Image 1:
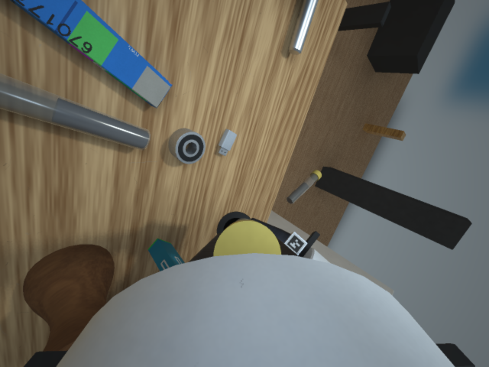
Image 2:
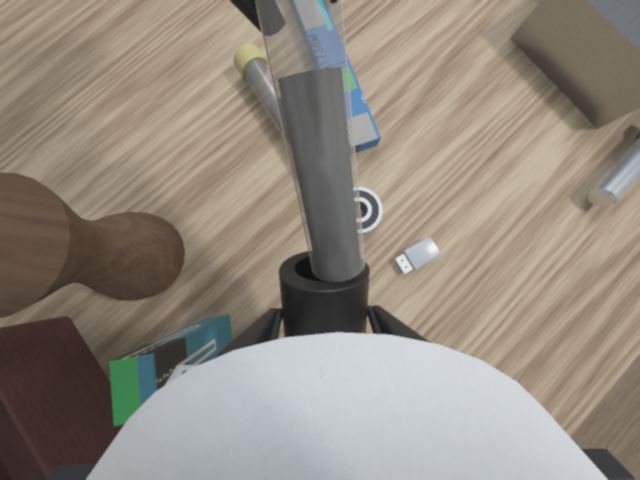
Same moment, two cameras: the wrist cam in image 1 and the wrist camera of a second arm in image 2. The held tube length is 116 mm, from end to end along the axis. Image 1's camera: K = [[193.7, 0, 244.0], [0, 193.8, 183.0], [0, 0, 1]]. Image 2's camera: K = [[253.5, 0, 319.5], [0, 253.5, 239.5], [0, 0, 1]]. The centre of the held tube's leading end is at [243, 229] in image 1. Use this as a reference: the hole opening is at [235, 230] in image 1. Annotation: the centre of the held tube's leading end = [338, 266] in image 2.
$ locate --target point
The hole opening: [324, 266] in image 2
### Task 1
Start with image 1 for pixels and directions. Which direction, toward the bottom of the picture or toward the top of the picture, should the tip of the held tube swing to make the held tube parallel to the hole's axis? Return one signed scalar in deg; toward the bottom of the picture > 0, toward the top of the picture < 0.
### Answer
11
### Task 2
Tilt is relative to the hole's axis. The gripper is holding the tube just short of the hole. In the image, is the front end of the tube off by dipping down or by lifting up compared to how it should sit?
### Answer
up
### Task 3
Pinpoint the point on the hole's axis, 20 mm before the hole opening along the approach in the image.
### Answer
[235, 227]
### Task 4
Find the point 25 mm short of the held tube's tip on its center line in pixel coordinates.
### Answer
[243, 231]
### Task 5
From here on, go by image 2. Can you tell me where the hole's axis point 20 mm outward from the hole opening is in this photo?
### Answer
[323, 219]
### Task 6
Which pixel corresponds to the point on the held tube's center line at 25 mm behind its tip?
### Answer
[329, 207]
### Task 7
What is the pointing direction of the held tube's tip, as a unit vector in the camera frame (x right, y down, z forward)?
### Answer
[0.16, 0.86, 0.48]
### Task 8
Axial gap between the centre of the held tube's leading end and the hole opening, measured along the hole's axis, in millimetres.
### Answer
2 mm
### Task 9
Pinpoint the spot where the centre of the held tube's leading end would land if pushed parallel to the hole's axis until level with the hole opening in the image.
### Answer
[338, 271]
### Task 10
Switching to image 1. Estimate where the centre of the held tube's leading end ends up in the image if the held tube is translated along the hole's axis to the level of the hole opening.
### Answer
[243, 229]
